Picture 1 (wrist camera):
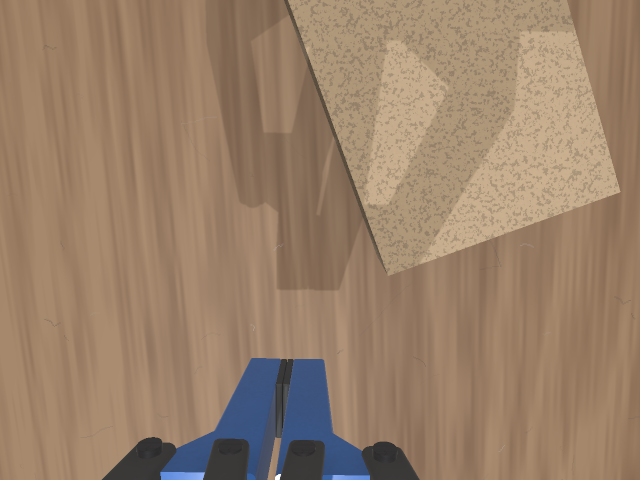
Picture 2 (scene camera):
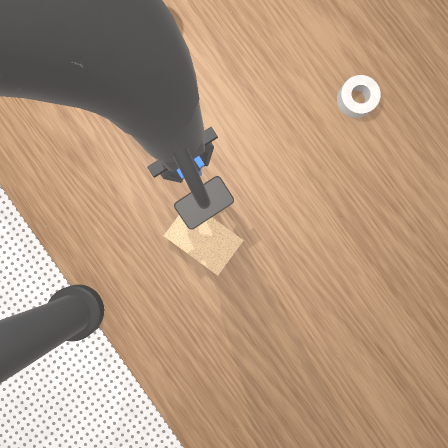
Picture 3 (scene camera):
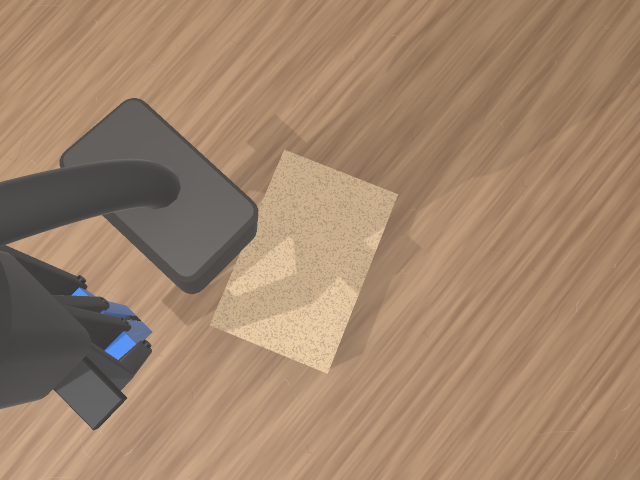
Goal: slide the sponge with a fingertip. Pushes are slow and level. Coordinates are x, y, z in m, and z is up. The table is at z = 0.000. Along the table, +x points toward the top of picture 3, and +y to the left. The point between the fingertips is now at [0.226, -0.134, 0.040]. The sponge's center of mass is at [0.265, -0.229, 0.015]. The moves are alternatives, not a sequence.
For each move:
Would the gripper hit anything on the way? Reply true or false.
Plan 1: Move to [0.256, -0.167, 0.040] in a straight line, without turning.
false
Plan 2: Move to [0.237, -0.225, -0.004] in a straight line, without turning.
true
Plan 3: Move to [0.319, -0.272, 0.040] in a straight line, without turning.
false
